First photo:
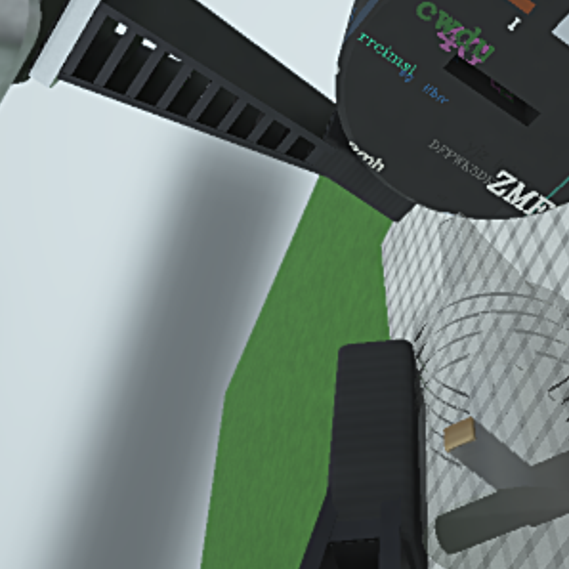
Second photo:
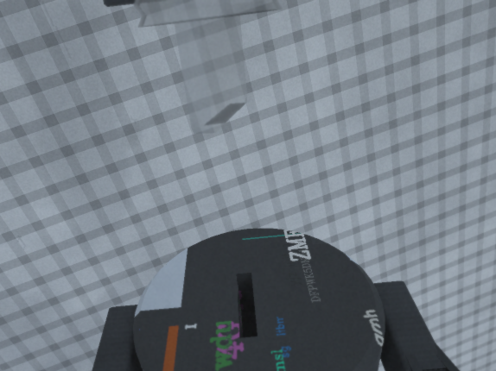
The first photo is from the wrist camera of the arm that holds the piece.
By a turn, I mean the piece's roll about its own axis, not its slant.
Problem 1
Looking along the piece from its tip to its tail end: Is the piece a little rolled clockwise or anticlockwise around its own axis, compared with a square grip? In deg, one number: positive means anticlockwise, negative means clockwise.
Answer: -28
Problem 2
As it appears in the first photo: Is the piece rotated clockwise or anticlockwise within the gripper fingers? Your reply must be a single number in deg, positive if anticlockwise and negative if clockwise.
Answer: 28
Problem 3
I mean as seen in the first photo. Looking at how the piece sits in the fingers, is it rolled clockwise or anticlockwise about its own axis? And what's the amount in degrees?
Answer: Anticlockwise, 28°
